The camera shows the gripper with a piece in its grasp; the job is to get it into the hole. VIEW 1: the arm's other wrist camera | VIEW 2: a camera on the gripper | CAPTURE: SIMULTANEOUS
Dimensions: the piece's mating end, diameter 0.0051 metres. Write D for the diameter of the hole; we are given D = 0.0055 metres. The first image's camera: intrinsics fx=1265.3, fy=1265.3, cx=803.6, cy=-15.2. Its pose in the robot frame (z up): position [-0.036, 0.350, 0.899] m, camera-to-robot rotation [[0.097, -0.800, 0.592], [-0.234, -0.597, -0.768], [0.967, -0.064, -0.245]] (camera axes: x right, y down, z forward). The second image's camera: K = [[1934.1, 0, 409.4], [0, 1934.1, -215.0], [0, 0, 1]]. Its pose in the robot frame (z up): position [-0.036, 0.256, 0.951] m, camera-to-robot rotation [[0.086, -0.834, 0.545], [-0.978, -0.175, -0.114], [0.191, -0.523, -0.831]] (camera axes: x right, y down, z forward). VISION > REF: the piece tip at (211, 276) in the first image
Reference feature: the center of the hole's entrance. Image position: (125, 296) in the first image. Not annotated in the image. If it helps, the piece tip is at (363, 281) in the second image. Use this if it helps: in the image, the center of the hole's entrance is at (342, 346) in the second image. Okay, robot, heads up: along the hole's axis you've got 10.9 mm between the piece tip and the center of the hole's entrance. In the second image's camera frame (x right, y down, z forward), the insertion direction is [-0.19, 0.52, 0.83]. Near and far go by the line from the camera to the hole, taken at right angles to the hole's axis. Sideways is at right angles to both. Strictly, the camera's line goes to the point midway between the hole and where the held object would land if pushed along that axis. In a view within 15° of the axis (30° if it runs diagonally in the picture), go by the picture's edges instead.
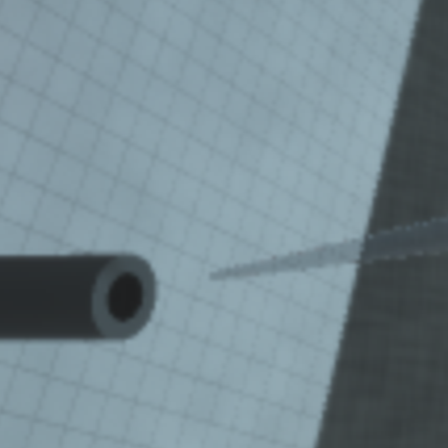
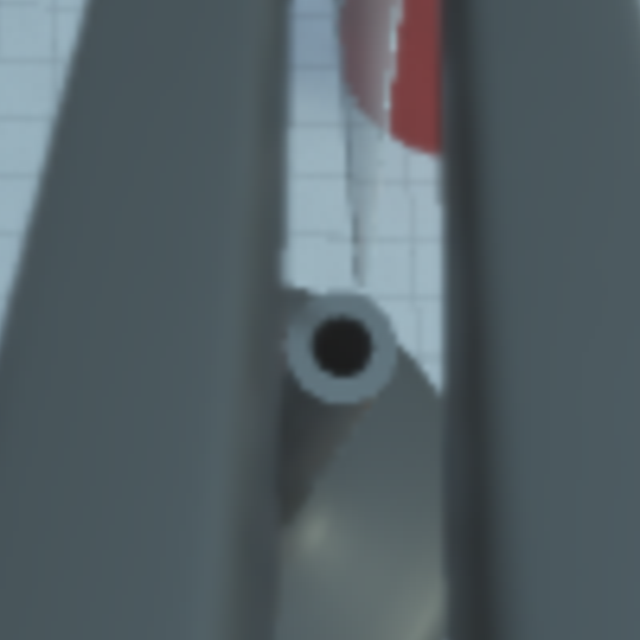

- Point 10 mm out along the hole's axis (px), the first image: (199, 296)
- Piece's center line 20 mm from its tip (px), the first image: (350, 251)
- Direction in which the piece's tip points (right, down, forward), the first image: [-0.92, 0.21, 0.34]
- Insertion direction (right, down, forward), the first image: [-0.97, 0.06, 0.24]
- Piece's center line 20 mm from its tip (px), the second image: (364, 177)
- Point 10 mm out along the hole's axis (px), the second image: (361, 312)
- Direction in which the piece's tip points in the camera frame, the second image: [-0.02, 0.60, 0.80]
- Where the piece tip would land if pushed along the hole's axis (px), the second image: (342, 320)
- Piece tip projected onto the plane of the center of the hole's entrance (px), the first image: (132, 277)
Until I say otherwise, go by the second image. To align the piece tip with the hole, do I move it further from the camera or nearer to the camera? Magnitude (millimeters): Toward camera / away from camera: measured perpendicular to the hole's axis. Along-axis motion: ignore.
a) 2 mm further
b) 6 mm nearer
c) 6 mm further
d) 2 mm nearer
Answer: d
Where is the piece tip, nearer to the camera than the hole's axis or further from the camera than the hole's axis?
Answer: Further
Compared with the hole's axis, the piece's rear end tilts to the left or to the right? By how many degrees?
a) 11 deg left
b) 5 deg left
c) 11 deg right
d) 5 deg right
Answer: a
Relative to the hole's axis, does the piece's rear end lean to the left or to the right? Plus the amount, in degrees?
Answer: 11 deg left
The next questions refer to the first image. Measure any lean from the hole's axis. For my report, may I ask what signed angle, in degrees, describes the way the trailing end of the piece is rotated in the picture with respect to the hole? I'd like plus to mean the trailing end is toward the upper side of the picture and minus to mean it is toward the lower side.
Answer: +7°
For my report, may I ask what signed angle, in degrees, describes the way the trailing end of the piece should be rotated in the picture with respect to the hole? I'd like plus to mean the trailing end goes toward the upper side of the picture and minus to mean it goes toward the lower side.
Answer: -7°
